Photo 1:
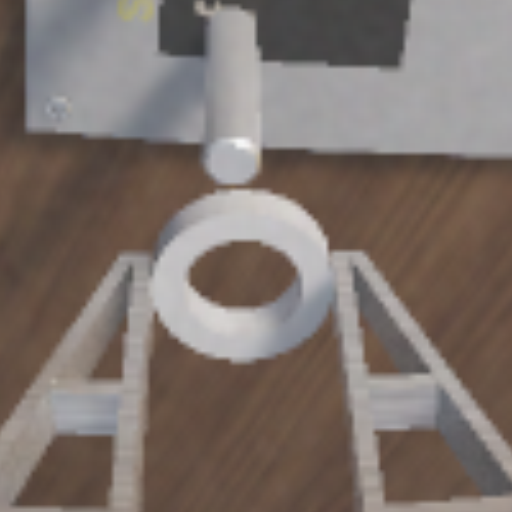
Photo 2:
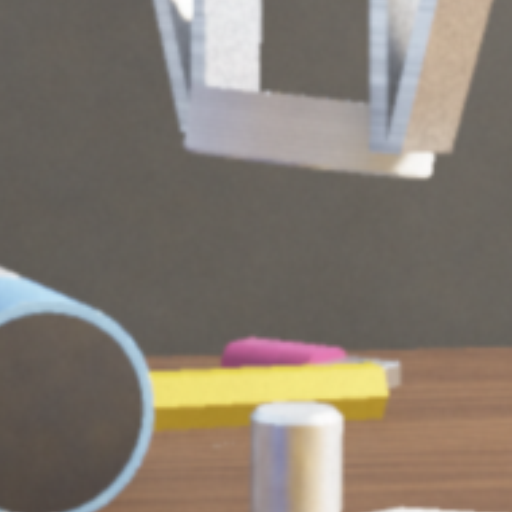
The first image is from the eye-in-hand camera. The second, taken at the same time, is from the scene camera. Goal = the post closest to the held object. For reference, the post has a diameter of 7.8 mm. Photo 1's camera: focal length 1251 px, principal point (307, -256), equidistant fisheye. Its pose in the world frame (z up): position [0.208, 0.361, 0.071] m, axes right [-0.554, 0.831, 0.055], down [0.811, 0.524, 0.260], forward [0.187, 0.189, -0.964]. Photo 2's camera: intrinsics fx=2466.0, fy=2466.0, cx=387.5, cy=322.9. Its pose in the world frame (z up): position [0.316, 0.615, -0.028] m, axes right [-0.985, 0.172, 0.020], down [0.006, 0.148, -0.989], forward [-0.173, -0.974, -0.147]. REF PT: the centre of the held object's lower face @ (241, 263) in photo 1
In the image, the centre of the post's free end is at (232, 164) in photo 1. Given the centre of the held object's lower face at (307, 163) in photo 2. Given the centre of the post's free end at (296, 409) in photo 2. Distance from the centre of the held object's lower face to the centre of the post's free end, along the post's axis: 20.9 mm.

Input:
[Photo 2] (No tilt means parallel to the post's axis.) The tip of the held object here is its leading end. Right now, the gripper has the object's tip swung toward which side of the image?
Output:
Left

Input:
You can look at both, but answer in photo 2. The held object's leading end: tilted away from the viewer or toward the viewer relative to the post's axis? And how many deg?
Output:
Toward, 3 degrees

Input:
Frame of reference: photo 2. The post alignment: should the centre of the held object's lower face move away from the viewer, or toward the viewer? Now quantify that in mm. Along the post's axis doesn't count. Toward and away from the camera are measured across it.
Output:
Away, 0.8 mm
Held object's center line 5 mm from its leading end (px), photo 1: (242, 287)
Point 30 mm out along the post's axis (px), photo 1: (233, 313)
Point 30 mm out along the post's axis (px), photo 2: (301, 53)
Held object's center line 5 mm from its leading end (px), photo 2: (313, 103)
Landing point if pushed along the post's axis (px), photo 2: (303, 410)
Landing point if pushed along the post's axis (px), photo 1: (239, 165)

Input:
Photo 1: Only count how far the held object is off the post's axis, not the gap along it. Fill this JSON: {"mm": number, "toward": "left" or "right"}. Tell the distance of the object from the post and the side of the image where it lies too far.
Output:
{"mm": 1.0, "toward": "right"}

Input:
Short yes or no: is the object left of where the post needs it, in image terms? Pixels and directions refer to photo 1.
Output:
No
